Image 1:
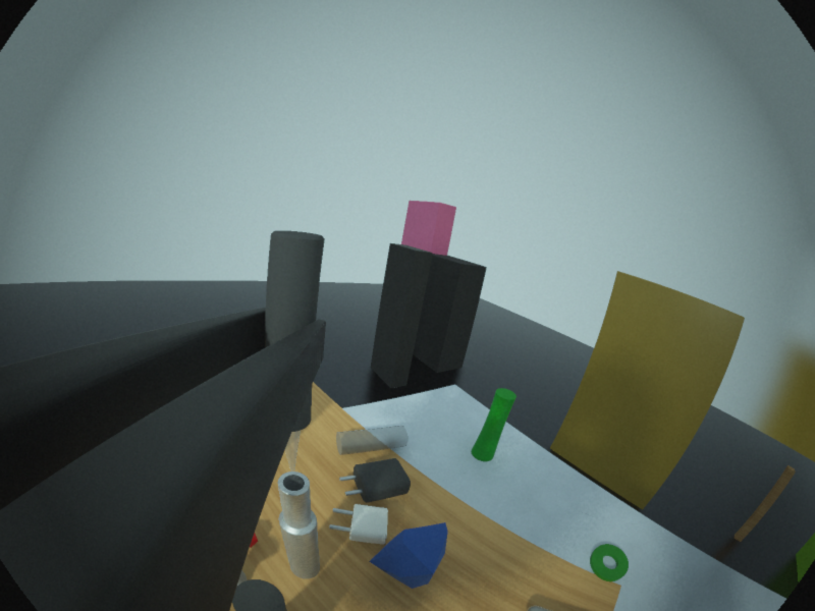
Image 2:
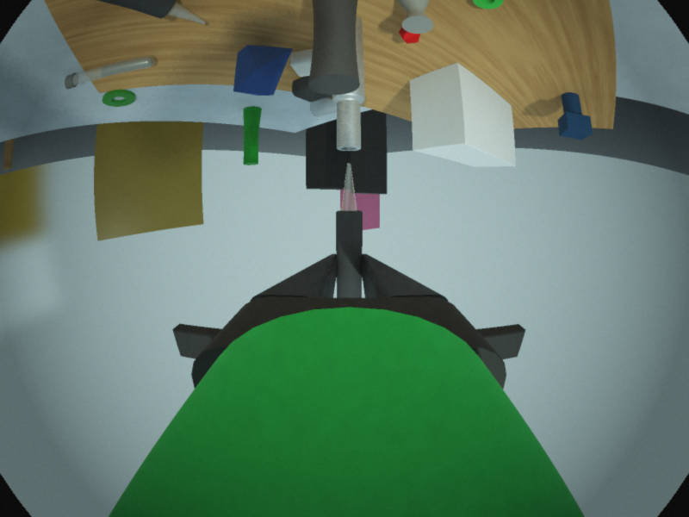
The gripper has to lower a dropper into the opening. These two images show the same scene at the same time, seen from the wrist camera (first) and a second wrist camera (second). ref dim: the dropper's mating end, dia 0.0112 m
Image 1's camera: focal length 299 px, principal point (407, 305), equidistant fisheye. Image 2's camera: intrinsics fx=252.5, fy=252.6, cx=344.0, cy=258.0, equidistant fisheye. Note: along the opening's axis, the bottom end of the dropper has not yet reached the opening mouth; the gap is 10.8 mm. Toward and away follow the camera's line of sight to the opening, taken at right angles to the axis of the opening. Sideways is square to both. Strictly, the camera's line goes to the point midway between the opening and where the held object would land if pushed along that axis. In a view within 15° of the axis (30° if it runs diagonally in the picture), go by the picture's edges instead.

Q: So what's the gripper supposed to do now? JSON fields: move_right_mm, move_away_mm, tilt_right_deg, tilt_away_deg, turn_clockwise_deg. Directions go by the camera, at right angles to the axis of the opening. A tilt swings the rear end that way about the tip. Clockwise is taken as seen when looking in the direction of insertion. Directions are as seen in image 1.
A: {"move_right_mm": 0.0, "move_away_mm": -0.1, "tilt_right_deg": 0, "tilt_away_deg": 0, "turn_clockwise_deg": 0}
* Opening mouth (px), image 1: (293, 482)
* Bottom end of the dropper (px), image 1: (292, 469)
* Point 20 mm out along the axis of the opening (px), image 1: (291, 457)
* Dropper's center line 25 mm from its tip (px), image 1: (290, 434)
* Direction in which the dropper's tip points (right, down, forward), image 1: [-0.17, 0.95, 0.26]
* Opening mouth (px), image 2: (348, 148)
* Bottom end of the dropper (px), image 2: (348, 163)
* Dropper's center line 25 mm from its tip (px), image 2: (349, 197)
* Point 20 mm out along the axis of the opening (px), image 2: (348, 175)
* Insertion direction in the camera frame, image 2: [0.00, -0.97, -0.23]
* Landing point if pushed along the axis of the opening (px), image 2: (348, 148)
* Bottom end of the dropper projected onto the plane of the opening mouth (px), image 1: (293, 482)
